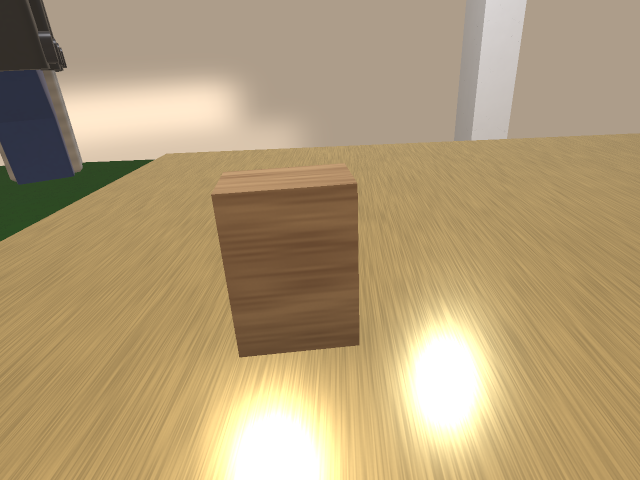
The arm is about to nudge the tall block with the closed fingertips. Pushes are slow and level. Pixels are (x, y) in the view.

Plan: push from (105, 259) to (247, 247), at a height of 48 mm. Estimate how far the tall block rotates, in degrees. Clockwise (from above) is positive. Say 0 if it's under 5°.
-22
